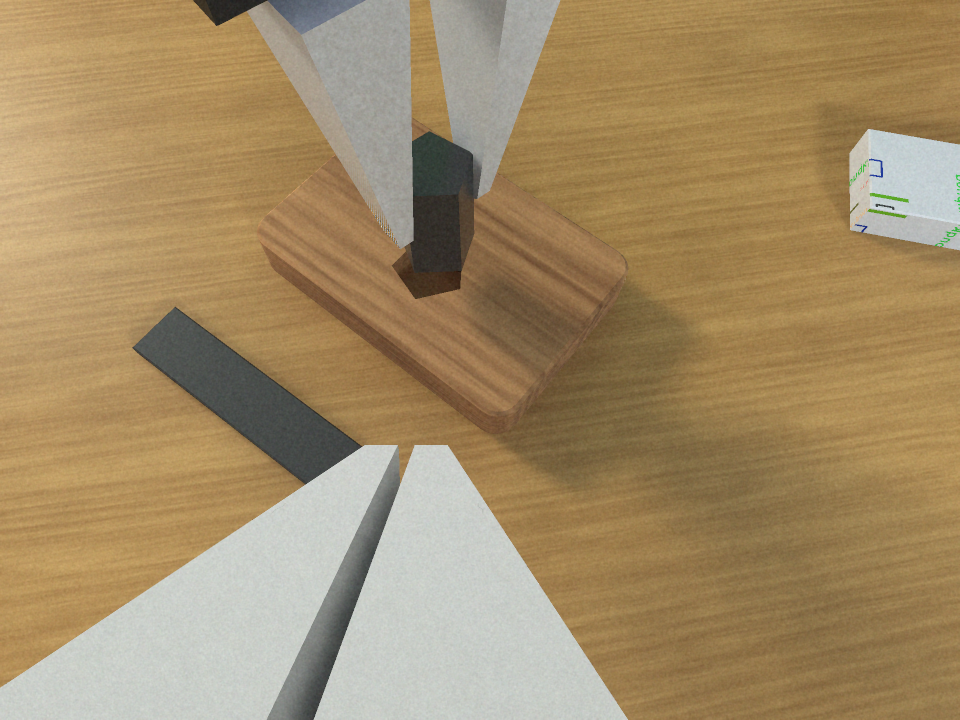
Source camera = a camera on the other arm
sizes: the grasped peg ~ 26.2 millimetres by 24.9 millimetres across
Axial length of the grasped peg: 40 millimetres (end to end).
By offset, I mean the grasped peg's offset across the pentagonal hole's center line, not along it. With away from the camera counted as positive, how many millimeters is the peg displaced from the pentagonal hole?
-0.7 mm
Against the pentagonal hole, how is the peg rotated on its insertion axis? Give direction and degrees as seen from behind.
Clockwise 13°
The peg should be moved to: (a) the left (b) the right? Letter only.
a
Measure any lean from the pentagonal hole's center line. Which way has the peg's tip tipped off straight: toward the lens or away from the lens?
Toward the lens, by 2°.
